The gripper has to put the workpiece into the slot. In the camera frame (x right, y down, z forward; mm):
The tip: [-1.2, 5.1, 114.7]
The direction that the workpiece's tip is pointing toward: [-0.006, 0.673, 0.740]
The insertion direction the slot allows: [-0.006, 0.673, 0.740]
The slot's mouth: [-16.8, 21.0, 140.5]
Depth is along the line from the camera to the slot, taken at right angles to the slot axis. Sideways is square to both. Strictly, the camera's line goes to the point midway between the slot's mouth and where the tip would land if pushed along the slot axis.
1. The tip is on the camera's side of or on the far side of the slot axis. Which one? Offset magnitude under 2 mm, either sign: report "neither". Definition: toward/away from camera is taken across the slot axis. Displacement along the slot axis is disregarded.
camera's side
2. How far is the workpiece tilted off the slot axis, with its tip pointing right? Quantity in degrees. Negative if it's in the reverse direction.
0
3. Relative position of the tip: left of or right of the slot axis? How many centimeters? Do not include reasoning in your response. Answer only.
1.47 cm right
